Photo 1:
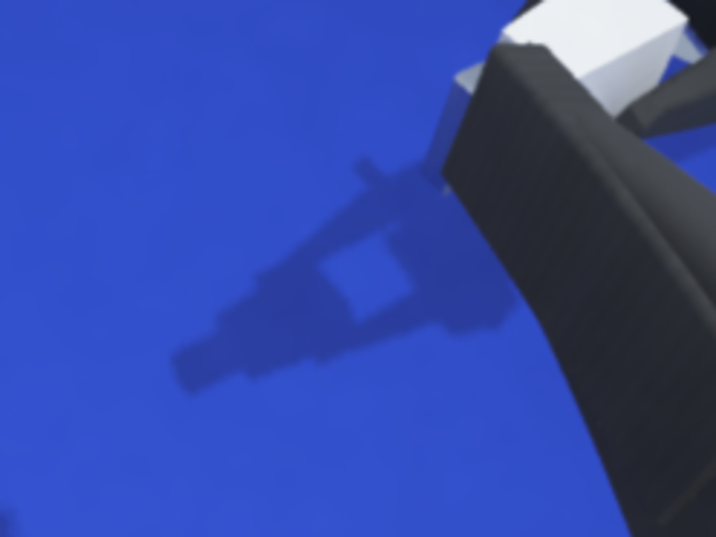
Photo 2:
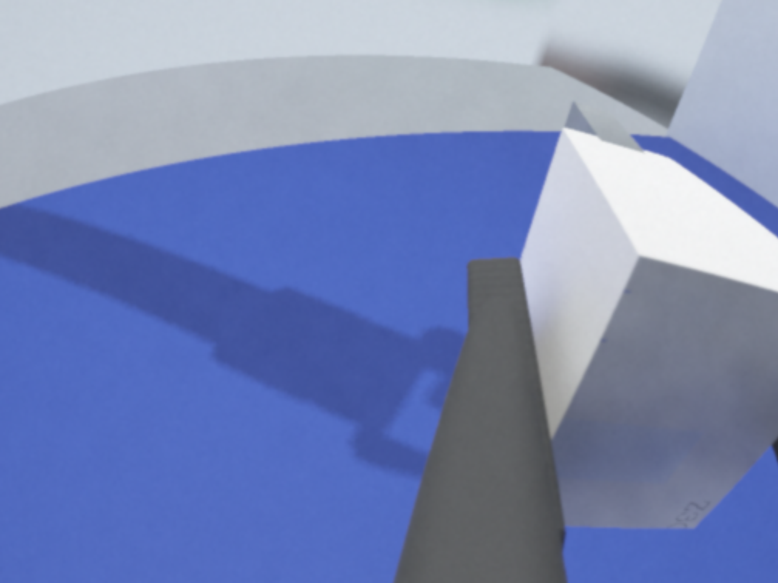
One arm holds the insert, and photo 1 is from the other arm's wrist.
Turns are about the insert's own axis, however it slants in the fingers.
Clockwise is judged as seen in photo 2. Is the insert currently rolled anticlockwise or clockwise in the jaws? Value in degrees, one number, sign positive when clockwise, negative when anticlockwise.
+15.1
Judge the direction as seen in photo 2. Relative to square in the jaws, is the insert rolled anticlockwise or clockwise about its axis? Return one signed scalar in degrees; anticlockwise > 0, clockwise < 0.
-15.1
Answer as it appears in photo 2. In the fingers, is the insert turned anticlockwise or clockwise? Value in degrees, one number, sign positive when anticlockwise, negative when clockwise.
-15.1
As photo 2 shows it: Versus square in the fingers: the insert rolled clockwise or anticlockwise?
clockwise
